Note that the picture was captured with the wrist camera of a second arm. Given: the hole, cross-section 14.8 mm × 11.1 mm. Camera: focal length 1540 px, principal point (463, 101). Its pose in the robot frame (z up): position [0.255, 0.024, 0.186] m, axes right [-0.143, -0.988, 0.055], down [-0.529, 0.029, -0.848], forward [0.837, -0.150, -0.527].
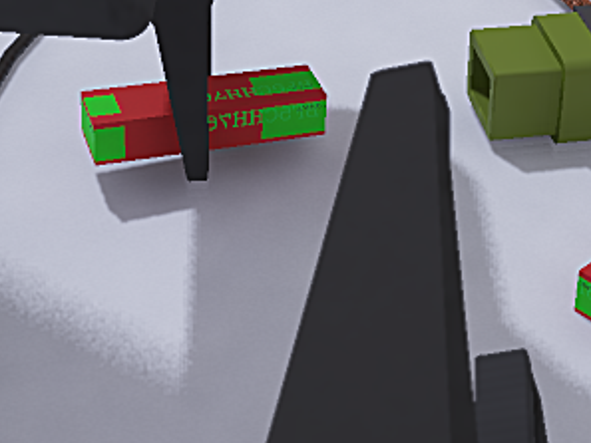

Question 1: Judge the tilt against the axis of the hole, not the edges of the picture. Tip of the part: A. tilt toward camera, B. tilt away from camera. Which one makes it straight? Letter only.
A
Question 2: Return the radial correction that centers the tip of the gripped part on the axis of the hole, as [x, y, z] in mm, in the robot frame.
[0.0, 0.0, 0.1]
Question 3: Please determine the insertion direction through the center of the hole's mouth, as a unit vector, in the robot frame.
[0.11, -0.99, 0.00]
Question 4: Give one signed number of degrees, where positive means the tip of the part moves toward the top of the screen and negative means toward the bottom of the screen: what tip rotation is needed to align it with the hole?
-2
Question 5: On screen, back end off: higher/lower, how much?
Lower, 2°
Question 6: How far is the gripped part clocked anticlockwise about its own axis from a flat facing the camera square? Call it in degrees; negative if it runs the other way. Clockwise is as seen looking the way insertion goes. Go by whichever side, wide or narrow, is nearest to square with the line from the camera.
-32
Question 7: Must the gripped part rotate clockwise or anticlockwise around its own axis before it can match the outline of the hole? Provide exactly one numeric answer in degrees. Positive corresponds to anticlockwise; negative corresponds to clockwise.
-1
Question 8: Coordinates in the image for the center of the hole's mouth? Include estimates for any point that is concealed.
(479, 84)
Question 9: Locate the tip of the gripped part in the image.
(315, 99)
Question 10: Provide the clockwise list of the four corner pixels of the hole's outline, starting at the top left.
(472, 46), (490, 80), (486, 123), (469, 88)
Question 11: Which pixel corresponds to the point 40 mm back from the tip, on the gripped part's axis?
(128, 123)
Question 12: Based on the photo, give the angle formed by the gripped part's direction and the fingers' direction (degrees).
85°
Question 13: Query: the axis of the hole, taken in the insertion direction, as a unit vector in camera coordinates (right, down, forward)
[0.97, -0.09, 0.24]
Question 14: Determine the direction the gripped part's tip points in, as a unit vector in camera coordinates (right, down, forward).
[0.92, -0.12, 0.38]
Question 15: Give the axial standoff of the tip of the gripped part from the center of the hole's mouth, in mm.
36.3 mm
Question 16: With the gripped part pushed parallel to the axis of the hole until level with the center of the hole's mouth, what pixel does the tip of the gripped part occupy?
(479, 84)
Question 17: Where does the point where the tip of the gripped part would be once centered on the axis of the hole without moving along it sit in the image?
(315, 98)
